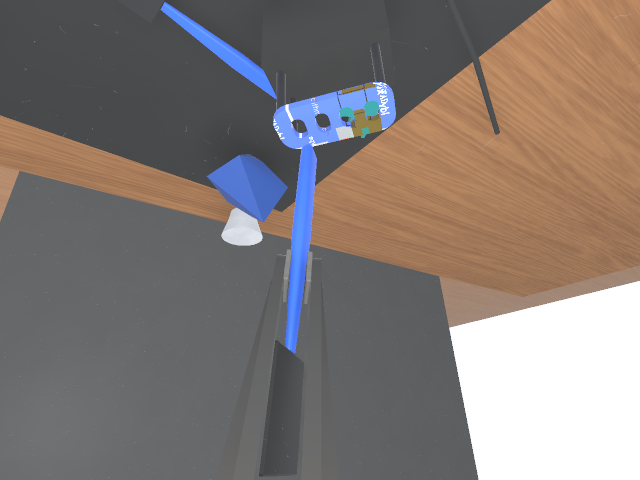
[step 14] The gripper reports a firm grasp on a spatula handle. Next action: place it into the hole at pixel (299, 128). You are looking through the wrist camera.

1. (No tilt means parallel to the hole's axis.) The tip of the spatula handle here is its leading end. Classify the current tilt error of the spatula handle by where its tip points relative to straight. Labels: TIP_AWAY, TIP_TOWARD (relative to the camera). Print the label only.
TIP_AWAY
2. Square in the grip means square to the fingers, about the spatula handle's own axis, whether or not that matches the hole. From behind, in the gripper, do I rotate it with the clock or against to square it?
with
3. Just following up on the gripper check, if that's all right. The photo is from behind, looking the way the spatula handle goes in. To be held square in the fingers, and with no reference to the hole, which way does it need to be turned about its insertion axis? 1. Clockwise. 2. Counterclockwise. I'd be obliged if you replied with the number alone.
1
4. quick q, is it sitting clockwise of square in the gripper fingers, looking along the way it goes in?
no
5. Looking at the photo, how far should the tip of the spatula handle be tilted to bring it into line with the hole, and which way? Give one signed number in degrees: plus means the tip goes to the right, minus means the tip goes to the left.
-6°
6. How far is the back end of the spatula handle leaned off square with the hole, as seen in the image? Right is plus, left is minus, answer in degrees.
-6°
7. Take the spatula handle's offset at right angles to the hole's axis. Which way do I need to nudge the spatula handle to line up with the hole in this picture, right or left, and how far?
Left, 5.2 mm
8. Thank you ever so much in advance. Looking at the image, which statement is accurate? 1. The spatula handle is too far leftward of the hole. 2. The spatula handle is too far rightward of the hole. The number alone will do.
2
